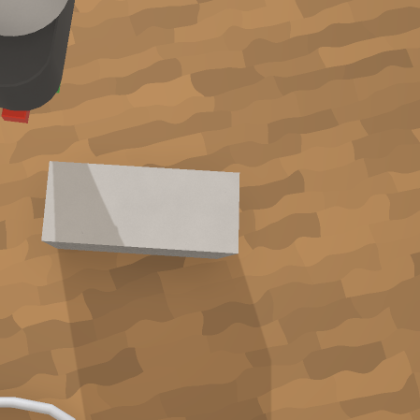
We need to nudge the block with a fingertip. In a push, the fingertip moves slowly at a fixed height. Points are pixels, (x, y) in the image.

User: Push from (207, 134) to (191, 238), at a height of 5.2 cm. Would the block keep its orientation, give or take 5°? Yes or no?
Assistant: No
